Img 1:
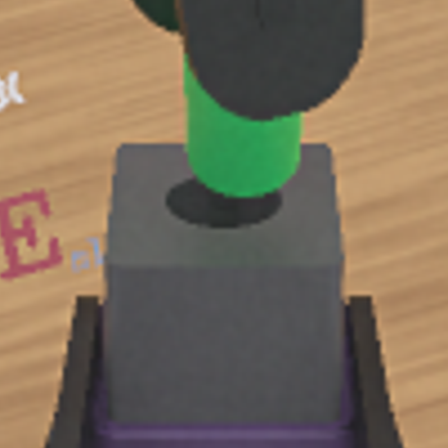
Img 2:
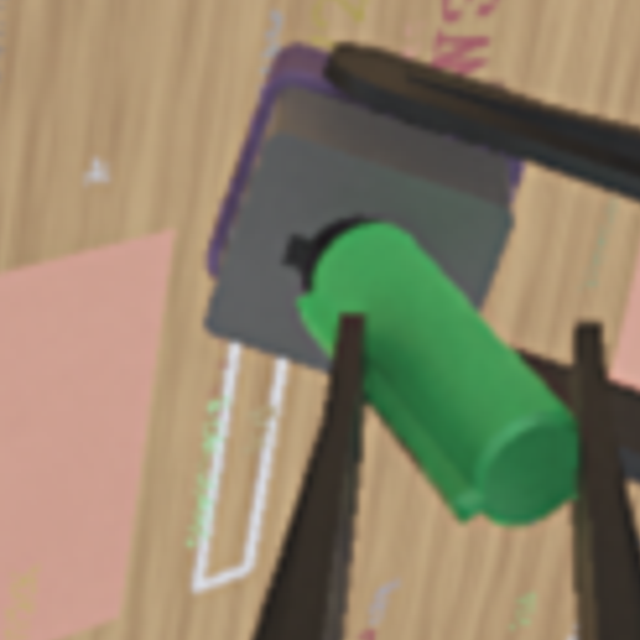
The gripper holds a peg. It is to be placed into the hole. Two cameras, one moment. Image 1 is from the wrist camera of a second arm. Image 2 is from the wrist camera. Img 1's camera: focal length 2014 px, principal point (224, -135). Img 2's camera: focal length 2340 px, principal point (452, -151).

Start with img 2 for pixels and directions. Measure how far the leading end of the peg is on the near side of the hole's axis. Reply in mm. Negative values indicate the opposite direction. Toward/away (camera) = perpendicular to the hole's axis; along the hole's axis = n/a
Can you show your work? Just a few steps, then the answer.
Img 2: tip at (363, 272), hole at (358, 272)
Img 1: tip at (243, 155), hole at (223, 200)
Let g be the gap along the axis, d the offset away from img 2's camera, and s the offset to the right in img 2
s ≈ 0.5 mm
In img 2 it looks 0.0 mm out along the axis: 0.35 g + 0.94 d = 0.0
In img 1 it looks 4.1 mm out along the axis: 0.89 g - 0.11 d - 0.44 s = 4.1
Solving: g = 4.6 mm, d = -1.7 mm
Answer: 1.7
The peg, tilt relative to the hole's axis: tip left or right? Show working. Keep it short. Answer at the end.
Tip at (363, 272)
30 mm back along its center line: (509, 443)
If it were straight, that would be at (351, 407)
The difference has a component of 161.8 px right
At about 12.56 px/mm, that's 161.8 / 12.56 = 12.9 mm
Its back end leans asin(12.9 / 30) = 25° that way, so its tip points left
Answer: left
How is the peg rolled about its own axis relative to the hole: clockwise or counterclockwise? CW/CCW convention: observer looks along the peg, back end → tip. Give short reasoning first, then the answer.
Across its tip, its midline runs from (312, 300) to (414, 245)
Matched to the hole, that would run from (312, 265) to (413, 280)
So it's rolled about 40° counterclockwise
Answer: counterclockwise
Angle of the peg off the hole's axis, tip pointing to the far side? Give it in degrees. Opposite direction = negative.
-7
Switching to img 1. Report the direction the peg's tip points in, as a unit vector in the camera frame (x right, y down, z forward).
[0.00, 0.72, 0.70]
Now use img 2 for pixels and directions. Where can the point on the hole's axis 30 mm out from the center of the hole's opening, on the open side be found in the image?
(345, 403)
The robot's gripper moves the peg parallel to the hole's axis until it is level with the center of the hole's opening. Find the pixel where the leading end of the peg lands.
(365, 255)
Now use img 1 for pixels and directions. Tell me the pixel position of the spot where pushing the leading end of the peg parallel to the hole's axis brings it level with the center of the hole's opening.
(243, 200)
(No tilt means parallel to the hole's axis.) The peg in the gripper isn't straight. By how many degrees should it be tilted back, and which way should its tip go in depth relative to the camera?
26°, tip toward the camera
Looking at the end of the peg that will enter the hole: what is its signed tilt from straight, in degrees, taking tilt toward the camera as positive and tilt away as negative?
-26°
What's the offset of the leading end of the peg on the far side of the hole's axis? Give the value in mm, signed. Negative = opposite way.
-0.1
